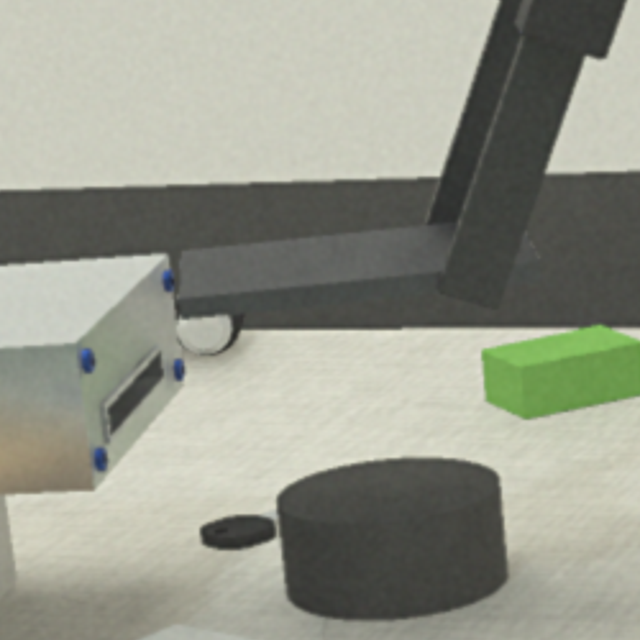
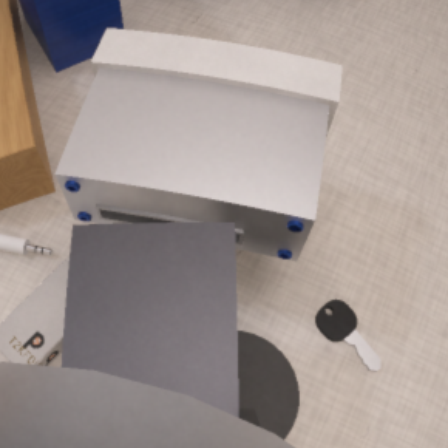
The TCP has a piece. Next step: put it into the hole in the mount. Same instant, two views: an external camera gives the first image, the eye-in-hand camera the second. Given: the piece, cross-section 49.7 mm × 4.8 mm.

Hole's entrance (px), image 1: (136, 391)
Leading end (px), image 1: (181, 284)
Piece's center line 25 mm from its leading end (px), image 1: (291, 272)
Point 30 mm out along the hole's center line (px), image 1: (264, 384)
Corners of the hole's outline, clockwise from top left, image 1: (160, 350), (164, 376), (110, 437), (107, 408)
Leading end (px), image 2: (153, 226)
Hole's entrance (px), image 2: (168, 225)
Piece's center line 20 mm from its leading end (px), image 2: (151, 286)
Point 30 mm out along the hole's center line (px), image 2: (148, 301)
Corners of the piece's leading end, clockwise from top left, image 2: (72, 224), (234, 222), (234, 229), (76, 231)
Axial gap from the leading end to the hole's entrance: 0.0135 m
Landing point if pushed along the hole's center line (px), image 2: (163, 189)
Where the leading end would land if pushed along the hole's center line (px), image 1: (123, 288)
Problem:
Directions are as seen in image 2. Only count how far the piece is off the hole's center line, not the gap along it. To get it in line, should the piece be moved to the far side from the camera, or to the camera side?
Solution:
To the far side from the camera, 24.0 mm.
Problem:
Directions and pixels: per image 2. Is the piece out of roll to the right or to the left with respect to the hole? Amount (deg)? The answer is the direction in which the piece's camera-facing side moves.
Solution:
1° left
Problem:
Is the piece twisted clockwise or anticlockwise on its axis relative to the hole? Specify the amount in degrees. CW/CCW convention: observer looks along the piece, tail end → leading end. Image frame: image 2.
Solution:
1° anticlockwise
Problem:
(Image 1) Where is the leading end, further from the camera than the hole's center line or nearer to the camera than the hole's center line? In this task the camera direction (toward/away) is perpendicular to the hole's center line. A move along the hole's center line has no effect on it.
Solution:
Nearer
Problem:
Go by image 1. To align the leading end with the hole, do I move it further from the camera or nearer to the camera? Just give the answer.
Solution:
Further
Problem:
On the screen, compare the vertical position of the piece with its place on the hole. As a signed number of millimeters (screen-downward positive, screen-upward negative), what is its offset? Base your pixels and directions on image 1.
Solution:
-23.7 mm
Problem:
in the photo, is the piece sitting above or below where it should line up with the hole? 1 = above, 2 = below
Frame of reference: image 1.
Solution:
1
